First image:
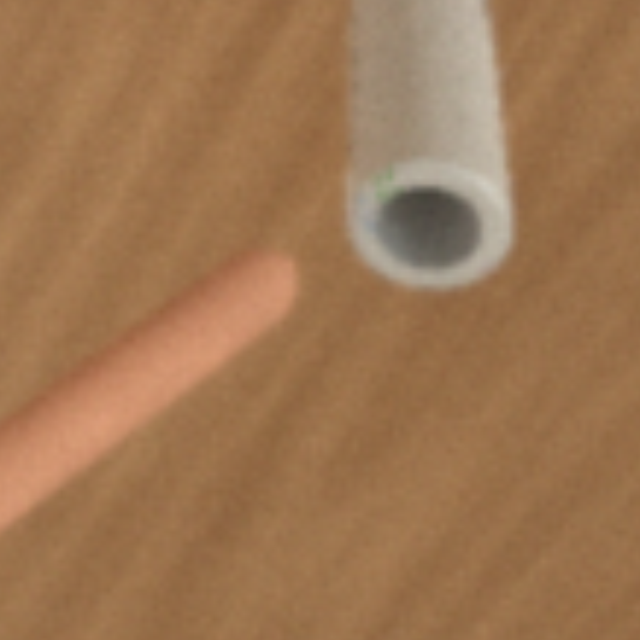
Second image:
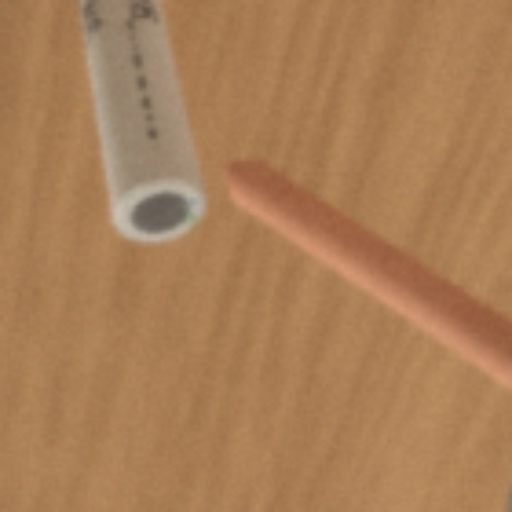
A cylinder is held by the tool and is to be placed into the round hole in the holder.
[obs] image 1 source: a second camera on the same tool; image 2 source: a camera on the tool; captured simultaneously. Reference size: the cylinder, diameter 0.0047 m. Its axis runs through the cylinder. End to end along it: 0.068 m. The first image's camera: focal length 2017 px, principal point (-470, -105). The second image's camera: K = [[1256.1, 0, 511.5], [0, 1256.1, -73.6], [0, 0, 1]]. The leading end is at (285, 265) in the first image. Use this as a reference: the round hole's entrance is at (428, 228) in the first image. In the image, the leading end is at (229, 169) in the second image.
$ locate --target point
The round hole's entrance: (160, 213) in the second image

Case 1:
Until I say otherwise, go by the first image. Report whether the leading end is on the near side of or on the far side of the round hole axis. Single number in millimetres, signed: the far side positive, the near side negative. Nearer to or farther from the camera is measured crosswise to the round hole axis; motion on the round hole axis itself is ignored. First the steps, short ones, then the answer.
The first image: leading end at (285, 265), round hole at (428, 228)
The second image: leading end at (229, 169), round hole at (160, 213)
Let g be the gap along the axis, d the offset away from the first image's camera, and s the offset to the right in the first image
s ≈ -8.1 mm
In the first image it looks 2.5 mm out along the axis: 0.53 g + 0.85 d + 0.05 s = 2.5
In the second image it looks -2.6 mm out along the axis: 0.75 g - 0.64 d + 0.13 s = -2.6
Solving: g = 0.6 mm, d = 3.1 mm
Answer: 3.1

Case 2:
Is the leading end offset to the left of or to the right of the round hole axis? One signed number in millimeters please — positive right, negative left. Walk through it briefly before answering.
Leading end at (285, 265), round hole at (428, 228)
Gap along the axis ≈ 0.5 mm
Pushed straight in, it lands at (286, 260)
Its miss has a component of 142.2 px left
Scale that way ≈ 17.52 px/mm
Offset = 142.2 / 17.52 = 8.1 mm
Answer: -8.1

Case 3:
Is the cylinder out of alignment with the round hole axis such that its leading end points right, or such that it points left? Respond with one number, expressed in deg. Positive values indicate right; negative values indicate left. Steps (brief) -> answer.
Leading end at (285, 265)
20 mm back along its center line: (83, 413)
If it were straight, that would be at (272, 468)
The difference has a component of 194.0 px left
At about 18.86 px/mm, that's 194.0 / 18.86 = 10.3 mm
Its rear end leans asin(10.3 / 20) = 31° that way, so its leading end points right
Answer: 31

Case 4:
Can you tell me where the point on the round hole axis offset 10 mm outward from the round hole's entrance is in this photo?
(432, 323)

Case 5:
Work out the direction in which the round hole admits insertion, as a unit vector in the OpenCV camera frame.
[0.35, -0.40, 0.85]

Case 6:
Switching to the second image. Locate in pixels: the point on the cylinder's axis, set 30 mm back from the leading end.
(453, 316)

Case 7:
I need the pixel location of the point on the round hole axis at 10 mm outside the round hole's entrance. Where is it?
(176, 291)

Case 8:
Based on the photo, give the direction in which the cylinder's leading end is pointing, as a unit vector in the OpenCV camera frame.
[-0.78, -0.33, 0.53]

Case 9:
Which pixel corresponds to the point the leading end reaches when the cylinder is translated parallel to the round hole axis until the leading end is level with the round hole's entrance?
(228, 165)

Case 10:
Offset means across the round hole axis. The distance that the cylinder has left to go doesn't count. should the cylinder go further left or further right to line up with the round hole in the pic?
further left

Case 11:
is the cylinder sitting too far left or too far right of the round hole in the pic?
too far right
